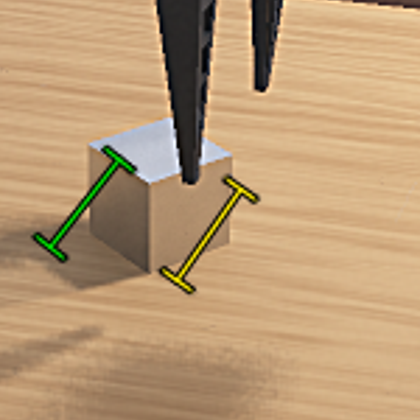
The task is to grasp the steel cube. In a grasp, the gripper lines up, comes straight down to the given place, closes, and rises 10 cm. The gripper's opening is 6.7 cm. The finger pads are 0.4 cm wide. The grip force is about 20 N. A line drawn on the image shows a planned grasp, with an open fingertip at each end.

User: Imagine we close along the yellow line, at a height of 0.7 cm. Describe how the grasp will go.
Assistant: It slips out as the fingers close.
